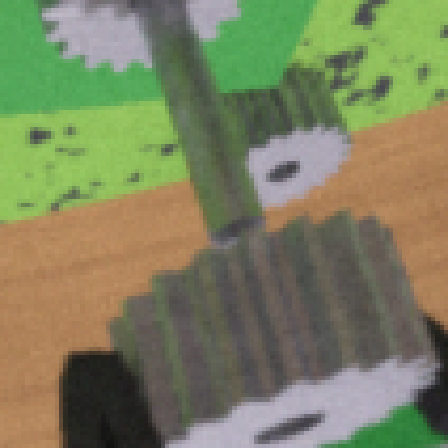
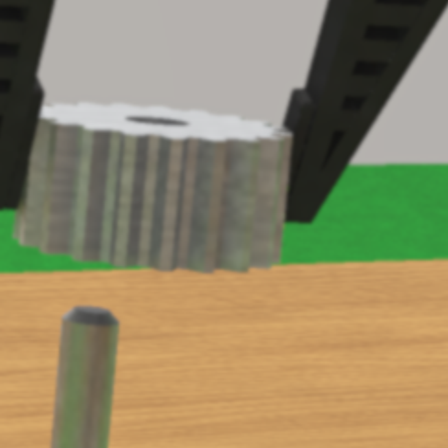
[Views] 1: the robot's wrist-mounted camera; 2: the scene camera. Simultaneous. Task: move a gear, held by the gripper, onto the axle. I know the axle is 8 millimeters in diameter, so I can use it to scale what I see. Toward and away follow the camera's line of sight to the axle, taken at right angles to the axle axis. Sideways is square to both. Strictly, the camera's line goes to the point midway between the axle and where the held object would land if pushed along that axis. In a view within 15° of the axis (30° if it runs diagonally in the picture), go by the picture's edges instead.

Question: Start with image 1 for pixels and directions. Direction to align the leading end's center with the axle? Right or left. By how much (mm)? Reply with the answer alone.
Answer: Right, 0.6 mm

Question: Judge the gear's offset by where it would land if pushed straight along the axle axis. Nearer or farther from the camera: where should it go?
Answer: farther

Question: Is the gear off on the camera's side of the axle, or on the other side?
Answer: the camera's side

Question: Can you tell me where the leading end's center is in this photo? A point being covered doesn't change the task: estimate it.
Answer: (251, 291)

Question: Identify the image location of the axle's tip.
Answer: (241, 242)

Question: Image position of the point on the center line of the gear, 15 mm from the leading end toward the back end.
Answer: (284, 409)

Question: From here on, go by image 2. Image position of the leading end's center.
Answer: (145, 248)

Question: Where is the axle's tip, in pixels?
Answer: (91, 309)

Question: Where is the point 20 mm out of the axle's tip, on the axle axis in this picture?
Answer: (104, 165)

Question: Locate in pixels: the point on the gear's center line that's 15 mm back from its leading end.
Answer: (155, 138)

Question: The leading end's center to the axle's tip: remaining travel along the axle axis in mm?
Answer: 9.8 mm

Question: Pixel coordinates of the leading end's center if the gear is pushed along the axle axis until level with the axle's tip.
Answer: (139, 319)

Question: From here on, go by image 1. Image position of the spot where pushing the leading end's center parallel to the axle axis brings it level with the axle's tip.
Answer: (229, 220)

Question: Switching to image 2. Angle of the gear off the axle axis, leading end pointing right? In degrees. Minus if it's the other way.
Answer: 0
